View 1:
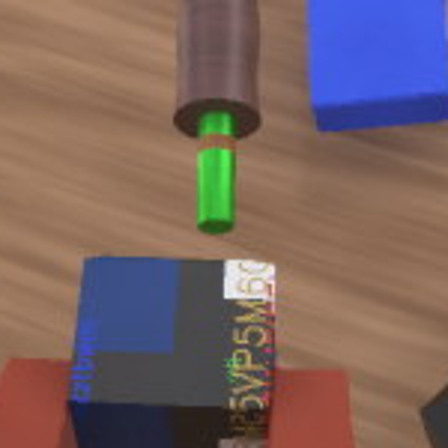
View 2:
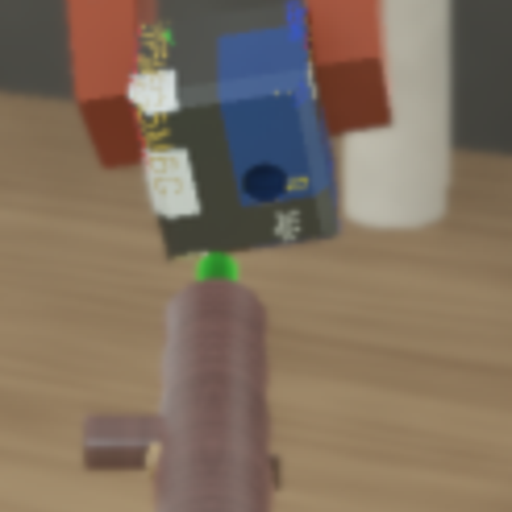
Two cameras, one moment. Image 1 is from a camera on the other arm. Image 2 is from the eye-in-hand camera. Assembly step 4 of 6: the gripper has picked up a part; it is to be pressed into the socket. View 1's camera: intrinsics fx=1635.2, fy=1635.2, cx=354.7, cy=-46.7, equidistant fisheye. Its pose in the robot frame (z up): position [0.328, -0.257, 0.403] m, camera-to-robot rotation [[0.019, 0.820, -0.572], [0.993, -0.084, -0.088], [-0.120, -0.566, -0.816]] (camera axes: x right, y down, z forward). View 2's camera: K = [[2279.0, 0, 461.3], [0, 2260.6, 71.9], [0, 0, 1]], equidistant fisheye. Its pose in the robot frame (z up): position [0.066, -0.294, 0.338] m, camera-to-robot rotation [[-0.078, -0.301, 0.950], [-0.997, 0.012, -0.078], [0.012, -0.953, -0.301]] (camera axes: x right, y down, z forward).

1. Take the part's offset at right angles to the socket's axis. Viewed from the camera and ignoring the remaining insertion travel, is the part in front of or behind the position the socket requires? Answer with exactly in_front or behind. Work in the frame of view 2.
behind

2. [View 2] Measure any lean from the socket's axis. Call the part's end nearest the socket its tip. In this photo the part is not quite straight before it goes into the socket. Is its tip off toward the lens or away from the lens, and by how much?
Away from the lens, 10°

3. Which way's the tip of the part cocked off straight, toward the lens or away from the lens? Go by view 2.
Away

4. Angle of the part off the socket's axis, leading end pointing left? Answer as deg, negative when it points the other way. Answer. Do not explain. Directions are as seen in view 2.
0
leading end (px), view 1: (215, 226)
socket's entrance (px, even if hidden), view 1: (158, 313)
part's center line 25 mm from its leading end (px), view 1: (219, 17)
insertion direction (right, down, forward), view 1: [0.00, 0.71, -0.71]
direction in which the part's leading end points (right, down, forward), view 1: [0.03, 0.81, -0.58]
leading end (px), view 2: (217, 271)
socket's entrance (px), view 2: (265, 184)
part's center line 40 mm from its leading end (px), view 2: (213, 477)
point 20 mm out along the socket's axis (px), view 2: (265, 299)
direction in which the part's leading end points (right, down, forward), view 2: [-0.09, -0.31, 0.95]
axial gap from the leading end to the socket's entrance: 11.5 mm
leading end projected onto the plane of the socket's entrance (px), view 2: (219, 206)
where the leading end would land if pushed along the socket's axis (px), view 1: (209, 324)

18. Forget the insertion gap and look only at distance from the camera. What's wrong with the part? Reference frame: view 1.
Too far from the camera.

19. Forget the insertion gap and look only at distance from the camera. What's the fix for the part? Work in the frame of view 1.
Move it toward the camera.
